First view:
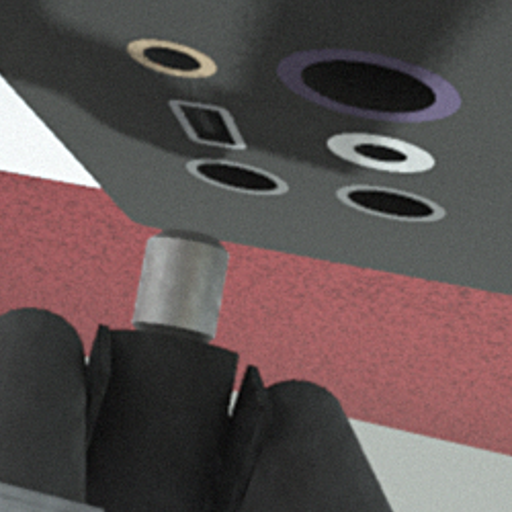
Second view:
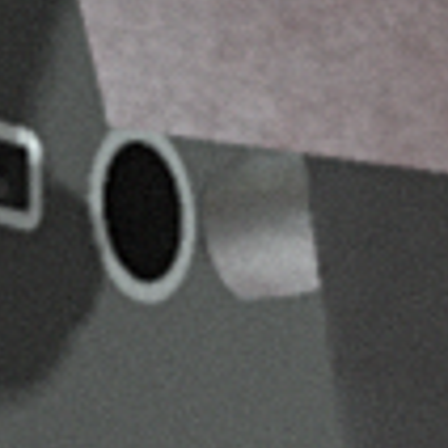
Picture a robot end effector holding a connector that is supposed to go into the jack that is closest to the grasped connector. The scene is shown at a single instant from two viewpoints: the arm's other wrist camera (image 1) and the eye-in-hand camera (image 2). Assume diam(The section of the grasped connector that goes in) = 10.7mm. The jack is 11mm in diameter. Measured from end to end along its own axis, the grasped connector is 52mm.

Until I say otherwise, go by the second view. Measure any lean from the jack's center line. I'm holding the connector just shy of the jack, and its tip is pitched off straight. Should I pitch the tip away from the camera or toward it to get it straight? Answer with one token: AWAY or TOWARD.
AWAY
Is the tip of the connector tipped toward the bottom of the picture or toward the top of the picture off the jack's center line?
down
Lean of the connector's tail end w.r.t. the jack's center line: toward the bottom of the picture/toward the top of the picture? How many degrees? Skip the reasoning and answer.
3° up
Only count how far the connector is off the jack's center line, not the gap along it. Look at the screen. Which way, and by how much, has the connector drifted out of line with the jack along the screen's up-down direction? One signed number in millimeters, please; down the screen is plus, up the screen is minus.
+2.0 mm
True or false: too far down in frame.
True
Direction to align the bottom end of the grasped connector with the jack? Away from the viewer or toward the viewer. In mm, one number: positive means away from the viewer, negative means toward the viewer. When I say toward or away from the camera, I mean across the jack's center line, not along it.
4.9
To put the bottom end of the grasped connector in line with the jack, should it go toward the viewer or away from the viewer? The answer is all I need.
away
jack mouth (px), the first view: (237, 177)
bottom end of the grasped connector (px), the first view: (190, 236)
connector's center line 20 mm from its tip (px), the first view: (162, 389)
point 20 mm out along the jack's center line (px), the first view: (200, 323)
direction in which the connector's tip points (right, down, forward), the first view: [0.19, -0.98, 0.11]
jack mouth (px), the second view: (142, 211)
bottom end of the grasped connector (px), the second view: (222, 229)
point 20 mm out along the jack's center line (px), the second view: (374, 184)
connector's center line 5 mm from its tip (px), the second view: (283, 219)
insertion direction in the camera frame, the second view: [-0.89, 0.10, 0.44]
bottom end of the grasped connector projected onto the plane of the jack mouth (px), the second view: (109, 242)
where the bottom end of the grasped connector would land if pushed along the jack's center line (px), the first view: (208, 163)
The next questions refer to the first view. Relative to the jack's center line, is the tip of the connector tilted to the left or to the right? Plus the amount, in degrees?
4° left
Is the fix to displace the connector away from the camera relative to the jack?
Yes
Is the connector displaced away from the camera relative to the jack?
No
